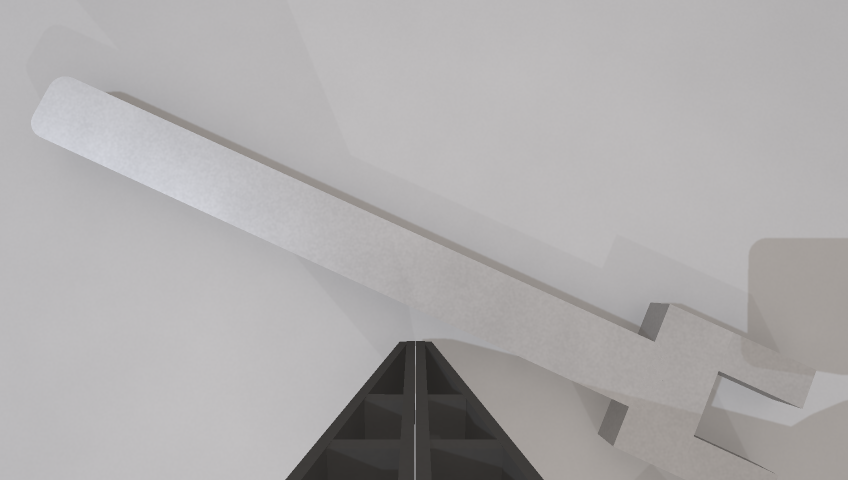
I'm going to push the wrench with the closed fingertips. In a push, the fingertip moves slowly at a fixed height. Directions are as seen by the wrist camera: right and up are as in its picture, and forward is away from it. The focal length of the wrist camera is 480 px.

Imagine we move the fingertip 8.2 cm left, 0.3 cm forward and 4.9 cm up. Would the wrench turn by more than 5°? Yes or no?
No
